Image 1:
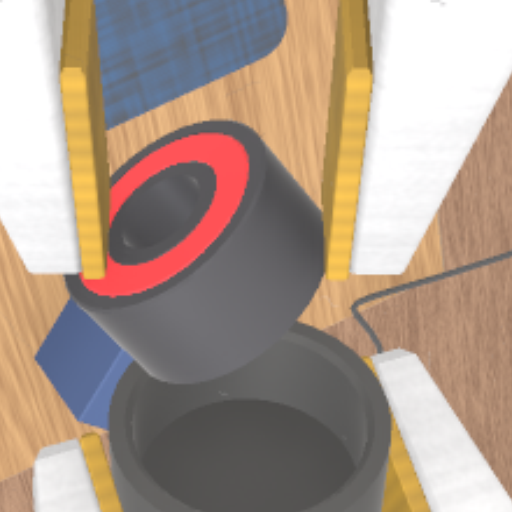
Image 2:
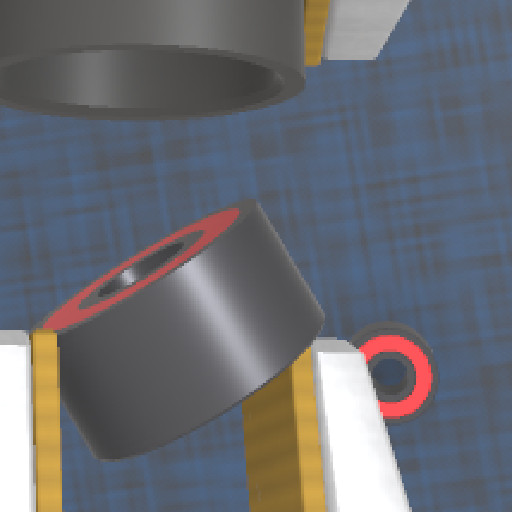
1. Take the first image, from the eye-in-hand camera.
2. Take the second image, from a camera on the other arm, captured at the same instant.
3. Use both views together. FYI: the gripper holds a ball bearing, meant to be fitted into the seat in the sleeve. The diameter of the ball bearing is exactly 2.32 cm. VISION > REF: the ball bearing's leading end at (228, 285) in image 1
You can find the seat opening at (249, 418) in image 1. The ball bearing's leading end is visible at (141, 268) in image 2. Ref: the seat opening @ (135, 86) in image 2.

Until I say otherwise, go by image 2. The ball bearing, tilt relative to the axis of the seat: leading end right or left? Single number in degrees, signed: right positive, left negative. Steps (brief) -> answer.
Leading end at (141, 268)
10 mm back along its center line: (201, 369)
If it were straight, that would be at (141, 389)
The difference has a component of 60.6 px right
At about 11.79 px/mm, that's 60.6 / 11.79 = 5.1 mm
Its tail end leans asin(5.1 / 10) = 31° that way, so its leading end points left
Final answer: -31
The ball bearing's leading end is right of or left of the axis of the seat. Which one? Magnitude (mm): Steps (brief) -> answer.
Leading end at (141, 268), seat at (135, 86)
Gap along the axis ≈ 14.9 mm
Pushed straight in, it lands at (141, 99)
Its miss has a component of 6.4 px right
Scale that way ≈ 11.51 px/mm
Offset = 6.4 / 11.51 = 0.6 mm
Final answer: right, 0.6 mm
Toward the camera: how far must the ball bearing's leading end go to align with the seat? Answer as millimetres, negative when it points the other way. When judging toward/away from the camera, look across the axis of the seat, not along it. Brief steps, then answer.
Image 2: leading end at (141, 268), seat at (135, 86)
Image 1: leading end at (228, 285), seat at (249, 418)
Let g be the gap along the axis, d the offset away from image 2's camera, and s the offset to the right in image 2
s ≈ 0.6 mm
In image 2 it looks 15.6 mm out along the axis: 0.98 g + 0.22 d = 15.6
In image 1 it looks 12.8 mm out along the axis: 0.63 g + 0.72 d - 0.29 s = 12.8
Solving: g = 14.8 mm, d = 5.1 mm
Final answer: 5.1
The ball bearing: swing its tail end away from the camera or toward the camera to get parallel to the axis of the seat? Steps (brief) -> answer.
If it were straight, the ball bearing would be seen about 84° from end-on
It's seen about 98° from end-on
Its tail end leans 98 - 84 = 14° away from the camera, so its leading end points toward the camera
Final answer: toward
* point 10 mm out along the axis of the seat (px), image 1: (251, 353)
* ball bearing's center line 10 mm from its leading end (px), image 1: (169, 221)
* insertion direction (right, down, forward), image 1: [0.00, 0.72, 0.70]
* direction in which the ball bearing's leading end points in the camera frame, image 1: [0.56, 0.62, 0.55]
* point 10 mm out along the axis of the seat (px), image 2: (134, 203)
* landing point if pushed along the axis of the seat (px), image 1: (227, 383)
